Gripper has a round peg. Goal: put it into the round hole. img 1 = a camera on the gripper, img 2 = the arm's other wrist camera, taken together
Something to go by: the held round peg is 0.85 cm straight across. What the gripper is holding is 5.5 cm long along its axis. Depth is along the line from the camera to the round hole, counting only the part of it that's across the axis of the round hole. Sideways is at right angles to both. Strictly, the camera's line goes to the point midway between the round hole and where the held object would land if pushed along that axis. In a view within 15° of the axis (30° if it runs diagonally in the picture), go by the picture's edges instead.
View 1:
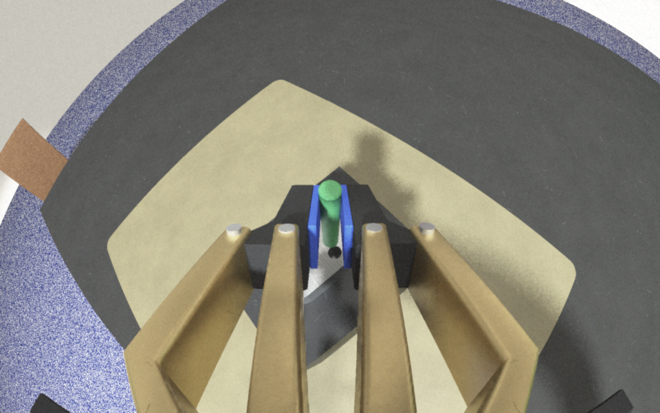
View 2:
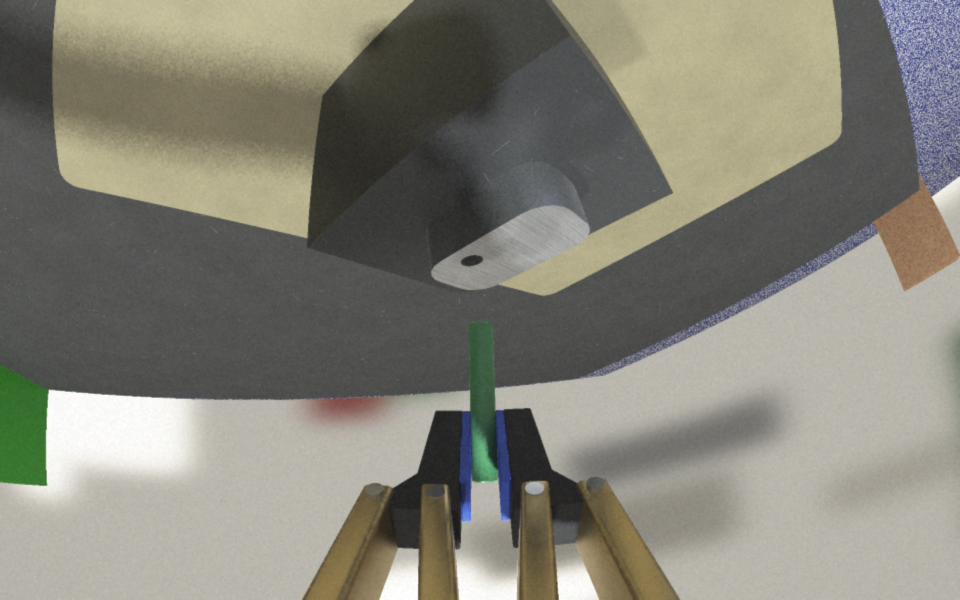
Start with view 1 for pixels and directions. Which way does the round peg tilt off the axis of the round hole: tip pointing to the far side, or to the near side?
far side
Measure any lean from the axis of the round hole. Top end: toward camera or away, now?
toward
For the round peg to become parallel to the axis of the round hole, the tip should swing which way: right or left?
right
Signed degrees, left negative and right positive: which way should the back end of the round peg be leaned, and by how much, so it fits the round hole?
-8°
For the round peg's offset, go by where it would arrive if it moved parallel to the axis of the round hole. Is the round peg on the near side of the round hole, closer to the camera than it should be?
Yes
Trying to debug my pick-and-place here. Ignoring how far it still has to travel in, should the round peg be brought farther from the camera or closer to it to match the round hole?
Farther
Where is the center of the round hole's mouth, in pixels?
[334, 252]
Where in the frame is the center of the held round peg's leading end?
[330, 240]
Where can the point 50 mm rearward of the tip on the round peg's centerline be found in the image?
[330, 195]
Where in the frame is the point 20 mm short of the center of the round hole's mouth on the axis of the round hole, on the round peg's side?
[330, 242]
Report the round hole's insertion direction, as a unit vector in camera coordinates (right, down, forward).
[0.15, 0.45, 0.88]
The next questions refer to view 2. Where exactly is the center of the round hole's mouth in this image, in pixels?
[471, 260]
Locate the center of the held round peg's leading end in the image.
[480, 324]
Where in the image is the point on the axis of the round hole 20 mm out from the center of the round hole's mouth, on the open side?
[480, 308]
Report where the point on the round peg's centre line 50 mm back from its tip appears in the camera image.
[484, 468]
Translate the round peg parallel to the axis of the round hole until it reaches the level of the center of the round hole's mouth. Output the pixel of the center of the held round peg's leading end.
[468, 259]
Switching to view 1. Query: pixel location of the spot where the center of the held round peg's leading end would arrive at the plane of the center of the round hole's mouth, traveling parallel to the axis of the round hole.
[336, 254]
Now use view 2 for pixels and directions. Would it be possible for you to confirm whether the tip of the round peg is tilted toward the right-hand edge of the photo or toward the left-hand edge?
It is tilted toward the right-hand edge.
